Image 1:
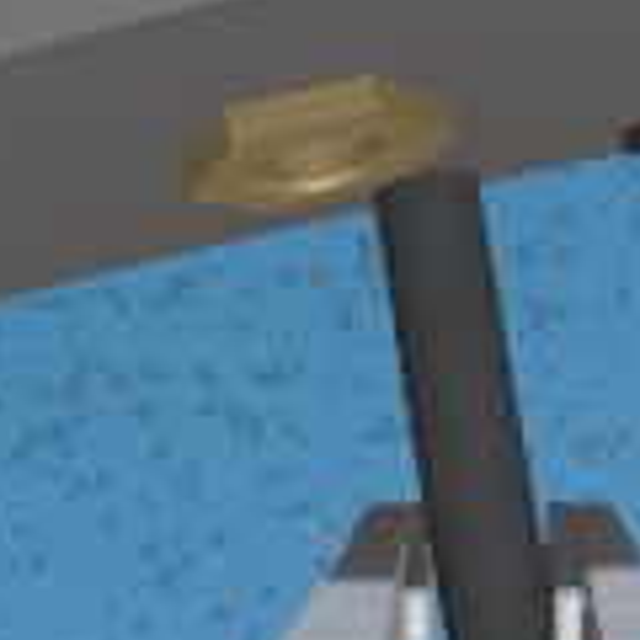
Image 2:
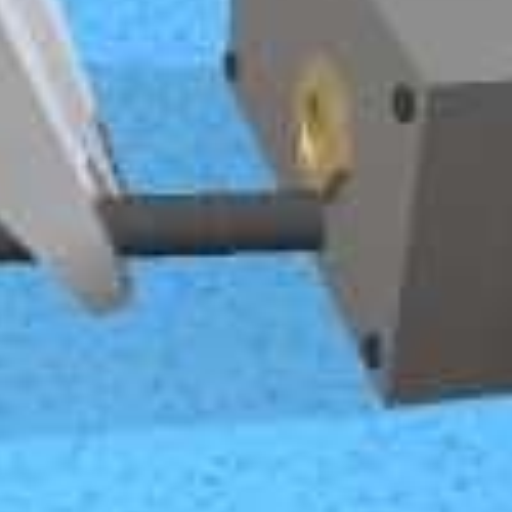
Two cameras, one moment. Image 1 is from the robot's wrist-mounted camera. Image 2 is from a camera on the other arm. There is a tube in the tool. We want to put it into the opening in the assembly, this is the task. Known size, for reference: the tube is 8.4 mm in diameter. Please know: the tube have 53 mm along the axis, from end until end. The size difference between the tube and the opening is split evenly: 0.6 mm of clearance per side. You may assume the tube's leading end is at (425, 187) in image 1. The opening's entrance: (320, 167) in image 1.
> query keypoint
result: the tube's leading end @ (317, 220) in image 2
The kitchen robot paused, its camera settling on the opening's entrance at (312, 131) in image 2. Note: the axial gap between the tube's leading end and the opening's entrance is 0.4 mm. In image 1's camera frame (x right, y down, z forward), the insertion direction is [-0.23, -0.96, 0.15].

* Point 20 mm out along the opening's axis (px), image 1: (380, 435)
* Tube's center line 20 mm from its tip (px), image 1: (467, 435)
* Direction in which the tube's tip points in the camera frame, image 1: [-0.17, -0.97, 0.16]
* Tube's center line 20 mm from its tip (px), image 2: (172, 225)
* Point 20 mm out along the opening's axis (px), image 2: (168, 141)
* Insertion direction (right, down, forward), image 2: [0.95, -0.08, 0.30]
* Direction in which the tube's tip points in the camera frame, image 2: [0.97, -0.03, 0.25]
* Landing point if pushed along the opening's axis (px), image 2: (320, 220)
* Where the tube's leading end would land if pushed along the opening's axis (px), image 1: (424, 182)
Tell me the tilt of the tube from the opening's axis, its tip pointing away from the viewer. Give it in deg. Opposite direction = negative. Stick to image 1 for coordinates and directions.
1
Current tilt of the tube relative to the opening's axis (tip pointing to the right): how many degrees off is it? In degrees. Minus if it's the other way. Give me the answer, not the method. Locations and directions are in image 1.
4
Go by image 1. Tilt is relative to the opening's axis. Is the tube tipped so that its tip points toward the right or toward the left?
Its tip points toward the right.
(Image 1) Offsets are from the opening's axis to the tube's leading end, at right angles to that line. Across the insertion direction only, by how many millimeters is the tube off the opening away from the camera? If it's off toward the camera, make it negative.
+9.6 mm
